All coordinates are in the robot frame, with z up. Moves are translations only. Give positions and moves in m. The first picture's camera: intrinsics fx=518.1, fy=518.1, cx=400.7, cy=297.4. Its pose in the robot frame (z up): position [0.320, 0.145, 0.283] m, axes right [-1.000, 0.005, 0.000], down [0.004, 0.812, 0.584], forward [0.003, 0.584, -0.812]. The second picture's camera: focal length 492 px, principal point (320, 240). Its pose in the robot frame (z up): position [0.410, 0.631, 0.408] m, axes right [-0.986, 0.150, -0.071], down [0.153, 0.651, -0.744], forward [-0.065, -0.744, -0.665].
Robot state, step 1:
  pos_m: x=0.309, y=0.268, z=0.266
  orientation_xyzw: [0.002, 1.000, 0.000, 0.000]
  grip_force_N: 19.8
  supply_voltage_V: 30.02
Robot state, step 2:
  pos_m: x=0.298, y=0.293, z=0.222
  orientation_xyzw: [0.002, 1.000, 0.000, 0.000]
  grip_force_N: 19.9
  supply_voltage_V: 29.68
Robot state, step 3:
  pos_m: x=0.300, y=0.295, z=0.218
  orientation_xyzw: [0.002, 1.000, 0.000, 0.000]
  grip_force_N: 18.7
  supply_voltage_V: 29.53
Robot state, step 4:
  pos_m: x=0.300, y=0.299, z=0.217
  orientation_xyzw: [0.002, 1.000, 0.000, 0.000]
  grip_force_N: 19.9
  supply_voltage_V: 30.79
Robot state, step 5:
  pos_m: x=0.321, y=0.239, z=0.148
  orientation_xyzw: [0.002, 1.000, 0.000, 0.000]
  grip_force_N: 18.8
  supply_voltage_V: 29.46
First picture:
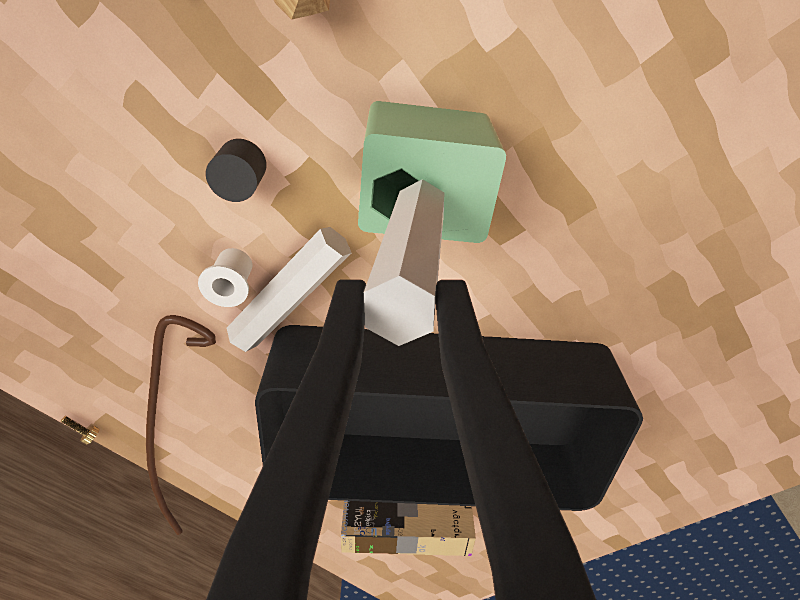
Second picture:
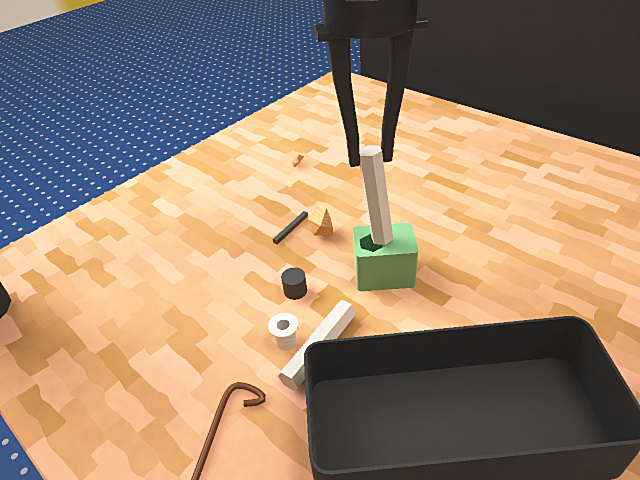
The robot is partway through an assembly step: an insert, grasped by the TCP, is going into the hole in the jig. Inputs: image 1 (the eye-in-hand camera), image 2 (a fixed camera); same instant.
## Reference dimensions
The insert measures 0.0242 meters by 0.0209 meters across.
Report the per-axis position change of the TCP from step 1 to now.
x=0.012, y=-0.029, z=-0.118
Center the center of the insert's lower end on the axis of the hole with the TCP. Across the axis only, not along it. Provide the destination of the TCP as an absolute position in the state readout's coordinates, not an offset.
x=0.332, y=0.238, z=0.148
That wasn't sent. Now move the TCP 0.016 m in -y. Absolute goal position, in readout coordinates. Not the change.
x=0.321, y=0.223, z=0.148
